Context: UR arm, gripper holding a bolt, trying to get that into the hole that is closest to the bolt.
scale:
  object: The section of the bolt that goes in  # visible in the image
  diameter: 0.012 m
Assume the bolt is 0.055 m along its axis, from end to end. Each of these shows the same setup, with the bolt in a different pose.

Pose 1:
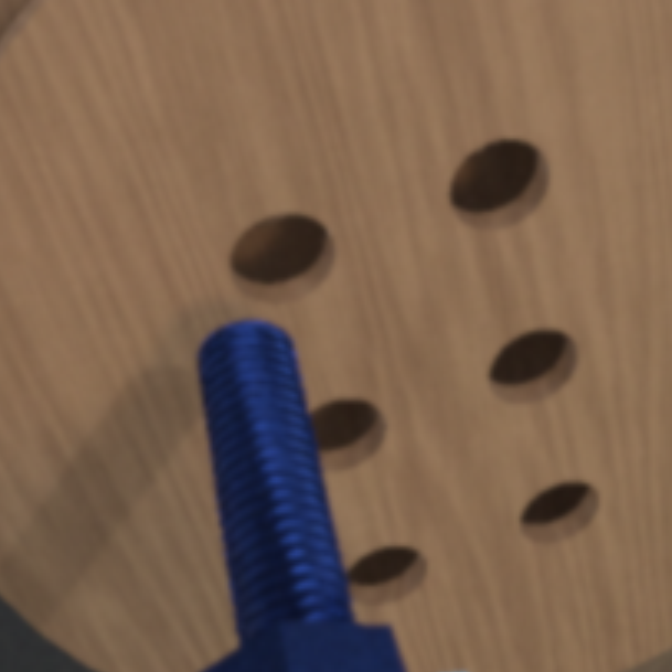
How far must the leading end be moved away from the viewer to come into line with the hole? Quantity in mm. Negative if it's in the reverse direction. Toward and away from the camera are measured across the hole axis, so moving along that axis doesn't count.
-4
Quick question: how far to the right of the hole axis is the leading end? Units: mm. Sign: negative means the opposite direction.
-8
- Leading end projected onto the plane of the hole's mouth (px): [231, 307]

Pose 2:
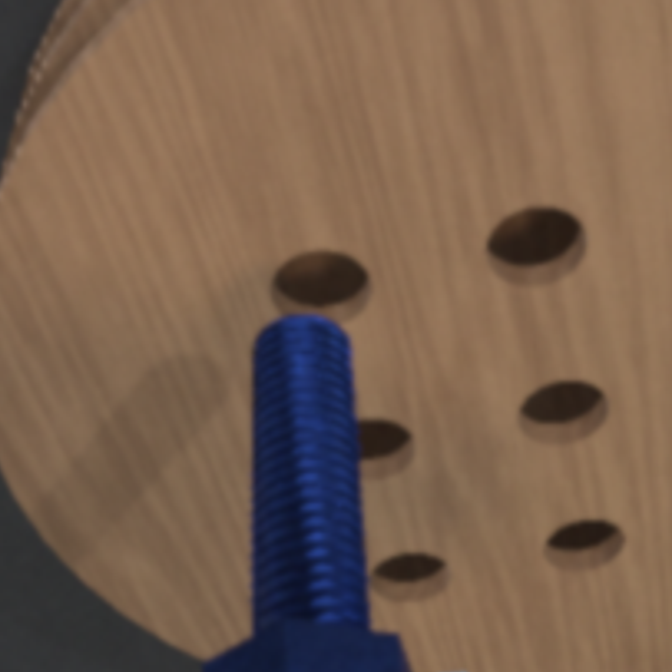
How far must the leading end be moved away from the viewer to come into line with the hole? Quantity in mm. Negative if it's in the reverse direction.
5
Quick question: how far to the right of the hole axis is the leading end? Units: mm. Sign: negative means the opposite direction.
-3
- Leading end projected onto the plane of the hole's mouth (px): [299, 261]

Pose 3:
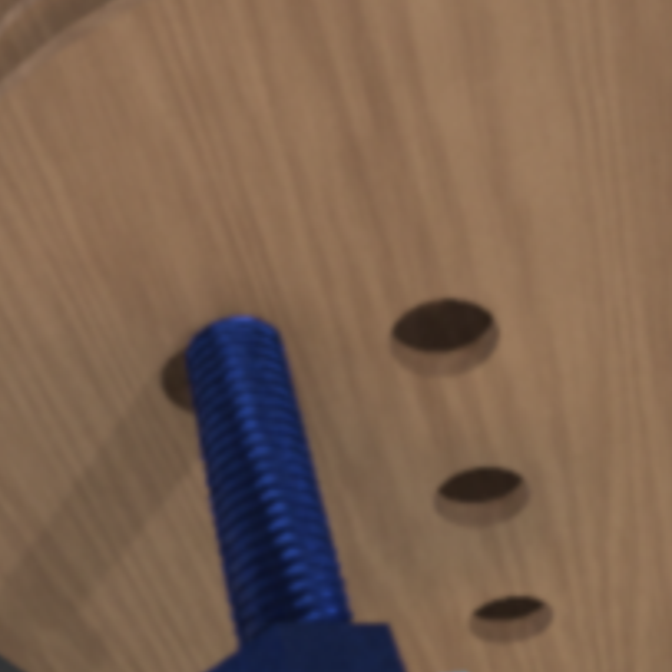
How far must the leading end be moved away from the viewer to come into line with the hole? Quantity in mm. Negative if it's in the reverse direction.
6
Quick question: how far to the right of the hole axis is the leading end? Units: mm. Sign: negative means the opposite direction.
2
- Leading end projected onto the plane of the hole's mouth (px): [233, 343]
